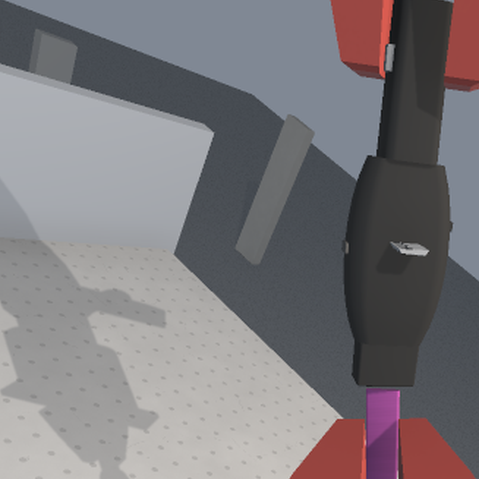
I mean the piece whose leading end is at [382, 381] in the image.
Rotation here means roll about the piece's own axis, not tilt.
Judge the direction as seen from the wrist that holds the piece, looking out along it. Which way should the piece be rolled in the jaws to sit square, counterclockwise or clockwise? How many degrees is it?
clockwise, 19 deg
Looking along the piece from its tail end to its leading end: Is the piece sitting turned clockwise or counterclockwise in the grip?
counterclockwise
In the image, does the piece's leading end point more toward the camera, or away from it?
away
